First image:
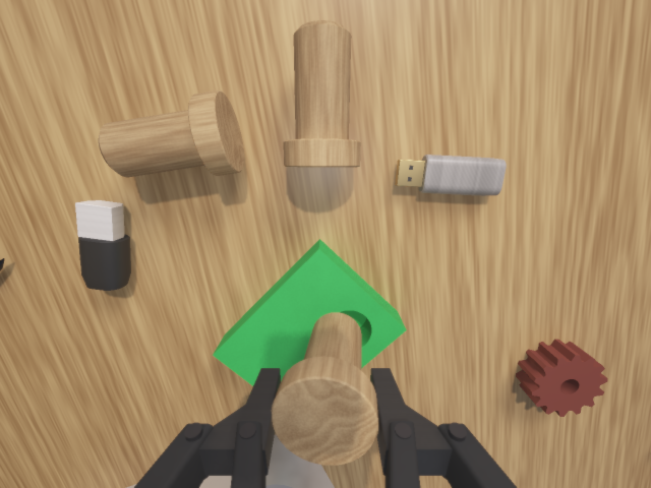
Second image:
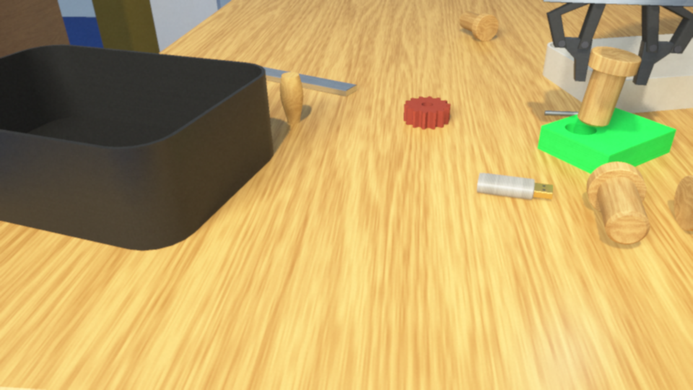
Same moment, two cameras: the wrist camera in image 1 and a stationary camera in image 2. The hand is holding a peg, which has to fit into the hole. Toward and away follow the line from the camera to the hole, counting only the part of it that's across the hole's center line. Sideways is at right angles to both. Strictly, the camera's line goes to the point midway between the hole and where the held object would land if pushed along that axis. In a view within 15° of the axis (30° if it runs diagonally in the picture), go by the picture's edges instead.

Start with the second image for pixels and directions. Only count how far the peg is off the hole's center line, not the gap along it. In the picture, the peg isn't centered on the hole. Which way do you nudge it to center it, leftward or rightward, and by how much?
Leftward, 6.7 mm

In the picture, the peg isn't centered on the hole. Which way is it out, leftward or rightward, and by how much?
Rightward, 6.7 mm

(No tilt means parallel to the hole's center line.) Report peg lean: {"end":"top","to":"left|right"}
{"end":"top","to":"right"}

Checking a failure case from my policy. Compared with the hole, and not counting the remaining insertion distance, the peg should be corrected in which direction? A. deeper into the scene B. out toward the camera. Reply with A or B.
A

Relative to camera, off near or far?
Near
